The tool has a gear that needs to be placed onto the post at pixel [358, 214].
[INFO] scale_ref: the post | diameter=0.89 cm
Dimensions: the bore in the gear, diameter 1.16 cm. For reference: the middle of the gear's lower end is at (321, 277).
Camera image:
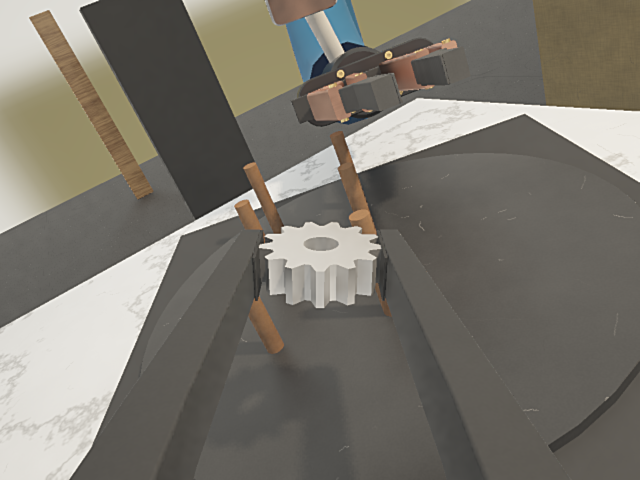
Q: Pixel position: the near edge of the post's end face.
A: (360, 219)

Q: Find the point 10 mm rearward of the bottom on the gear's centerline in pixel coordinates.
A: (321, 250)

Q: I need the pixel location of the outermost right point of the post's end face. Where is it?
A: (368, 211)

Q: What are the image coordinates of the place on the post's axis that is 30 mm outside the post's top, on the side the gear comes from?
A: (336, 151)

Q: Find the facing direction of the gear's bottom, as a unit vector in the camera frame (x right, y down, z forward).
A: [0.00, 0.92, 0.39]

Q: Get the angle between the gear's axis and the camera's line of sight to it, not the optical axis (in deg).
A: 63°

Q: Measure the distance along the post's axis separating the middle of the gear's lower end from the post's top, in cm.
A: 0.7 cm

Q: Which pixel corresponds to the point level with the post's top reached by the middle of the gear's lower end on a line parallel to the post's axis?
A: (328, 293)

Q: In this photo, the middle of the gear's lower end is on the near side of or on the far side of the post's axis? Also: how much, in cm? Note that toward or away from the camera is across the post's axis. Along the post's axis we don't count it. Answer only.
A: near side, 4.8 cm

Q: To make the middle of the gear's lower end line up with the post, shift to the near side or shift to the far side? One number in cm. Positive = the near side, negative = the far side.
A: -4.8

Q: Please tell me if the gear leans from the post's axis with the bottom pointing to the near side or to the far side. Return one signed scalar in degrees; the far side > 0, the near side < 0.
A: -4

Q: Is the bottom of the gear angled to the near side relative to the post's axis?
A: yes

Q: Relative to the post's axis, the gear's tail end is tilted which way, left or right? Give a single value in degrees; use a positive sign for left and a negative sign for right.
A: -20

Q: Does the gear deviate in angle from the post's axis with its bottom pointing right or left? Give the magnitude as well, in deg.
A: left, 20°
